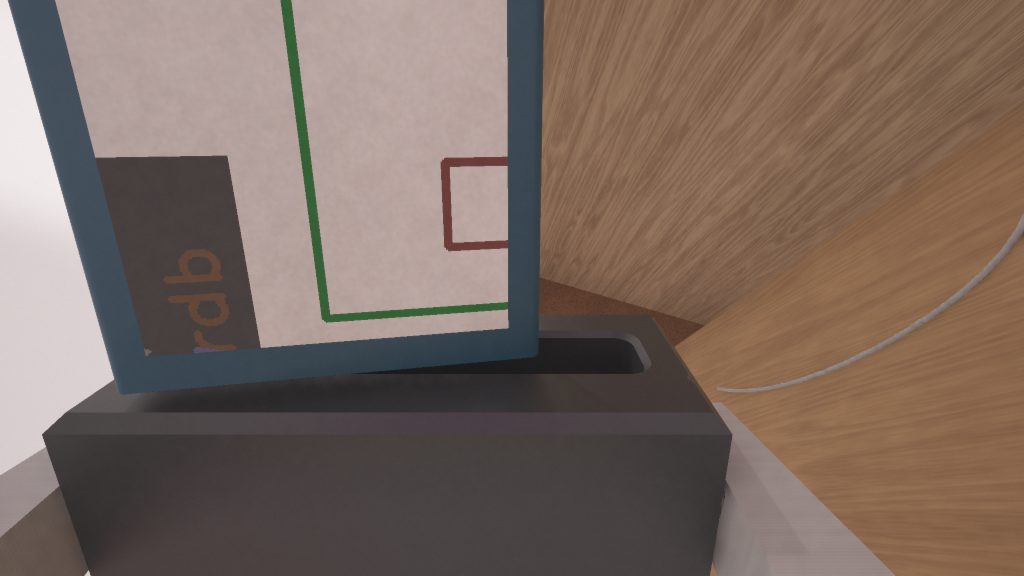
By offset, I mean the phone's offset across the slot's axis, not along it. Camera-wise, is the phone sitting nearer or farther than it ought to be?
nearer
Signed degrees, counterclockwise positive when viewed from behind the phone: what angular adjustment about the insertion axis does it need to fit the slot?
-11
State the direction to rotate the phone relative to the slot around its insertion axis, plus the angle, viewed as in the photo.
clockwise, 11°
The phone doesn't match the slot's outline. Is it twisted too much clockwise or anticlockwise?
anticlockwise
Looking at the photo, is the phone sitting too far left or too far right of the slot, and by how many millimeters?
Too far left, 16.0 mm
